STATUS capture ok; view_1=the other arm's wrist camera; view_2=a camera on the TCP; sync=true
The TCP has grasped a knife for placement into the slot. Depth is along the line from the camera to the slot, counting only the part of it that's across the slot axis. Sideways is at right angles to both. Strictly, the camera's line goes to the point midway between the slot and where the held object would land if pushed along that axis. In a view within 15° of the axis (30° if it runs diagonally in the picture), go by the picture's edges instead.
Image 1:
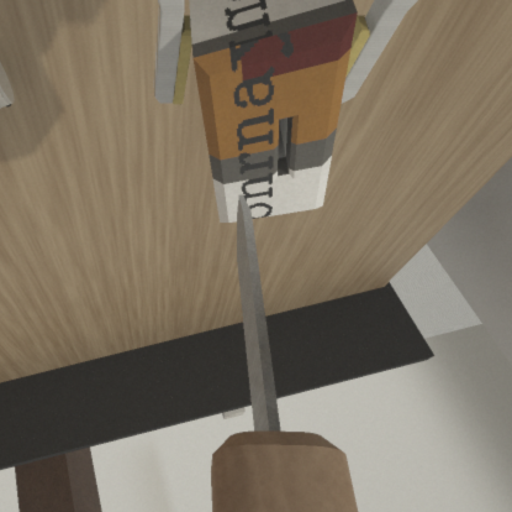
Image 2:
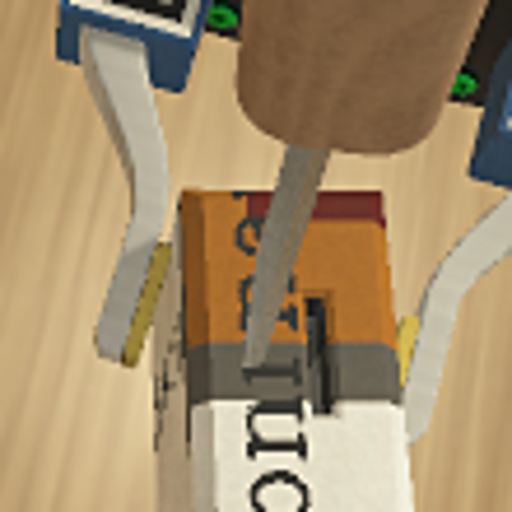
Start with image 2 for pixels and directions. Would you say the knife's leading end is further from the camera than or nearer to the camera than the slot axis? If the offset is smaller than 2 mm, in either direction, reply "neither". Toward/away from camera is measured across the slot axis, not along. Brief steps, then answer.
Image 2: tip at [247, 345], slot at [319, 353]
Image 1: tip at [239, 204], slot at [285, 152]
Let g be the gap along the axis, d the offset away from image 2's camera, and s the offset to the right in image 2
s ≈ -6.9 mm
In image 2 it looks -2.4 mm out along the axis: 0.44 g + 0.9 d + 0.04 s = -2.4
In image 1 it looks 6.6 mm out along the axis: 0.72 g - 0.57 d + 0.4 s = 6.6
Solving: g = 8.0 mm, d = -6.3 mm
Answer: Nearer

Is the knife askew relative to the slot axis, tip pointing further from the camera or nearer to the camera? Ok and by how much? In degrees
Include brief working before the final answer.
Tip at [247, 345]
30 mm back along its center line: [301, 166]
If it were straight, that would be at [305, 199]
The difference has a component of 30.1 px further from the camera
At about 10.68 px/mm, that's 30.1 / 10.68 = 2.8 mm
Its rear end leans asin(2.8 / 30) = 5° that way, so its tip points nearer to the camera
Answer: Nearer, 5°

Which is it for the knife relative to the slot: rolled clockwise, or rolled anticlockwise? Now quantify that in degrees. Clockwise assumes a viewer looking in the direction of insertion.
Clockwise, 8°

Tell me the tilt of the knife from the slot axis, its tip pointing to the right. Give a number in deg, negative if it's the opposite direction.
3
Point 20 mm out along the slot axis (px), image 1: [302, 242]
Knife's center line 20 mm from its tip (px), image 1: [250, 294]
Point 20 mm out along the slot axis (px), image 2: [362, 269]
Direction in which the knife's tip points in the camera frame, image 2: [0.00, 0.47, 0.88]
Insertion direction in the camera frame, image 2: [0.00, 0.37, 0.93]
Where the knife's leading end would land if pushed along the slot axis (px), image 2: [235, 376]
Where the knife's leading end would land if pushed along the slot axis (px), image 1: [235, 172]

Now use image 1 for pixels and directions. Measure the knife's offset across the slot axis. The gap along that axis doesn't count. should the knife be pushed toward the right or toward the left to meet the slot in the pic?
toward the right

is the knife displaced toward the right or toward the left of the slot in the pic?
toward the left
